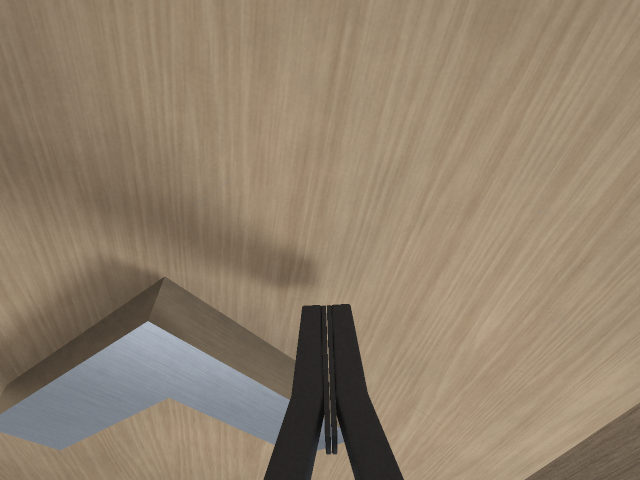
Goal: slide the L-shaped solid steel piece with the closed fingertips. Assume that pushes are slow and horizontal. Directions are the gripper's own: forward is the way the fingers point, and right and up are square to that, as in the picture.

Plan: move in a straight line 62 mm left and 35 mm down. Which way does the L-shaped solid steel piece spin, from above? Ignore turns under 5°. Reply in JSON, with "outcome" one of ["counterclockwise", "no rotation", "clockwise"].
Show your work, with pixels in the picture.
The push goes from (326, 316) to (144, 387).
In the picture, it goes mostly left.
The center of mass is at (176, 386). Projected to the push's height, it's at (174, 393).
The push's line passes above the center of mass.
Pushing left, above the center of mass, turns it counterclockwise.
Answer: {"outcome": "counterclockwise"}

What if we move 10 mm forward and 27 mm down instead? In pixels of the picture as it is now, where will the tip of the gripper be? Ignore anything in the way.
(327, 341)
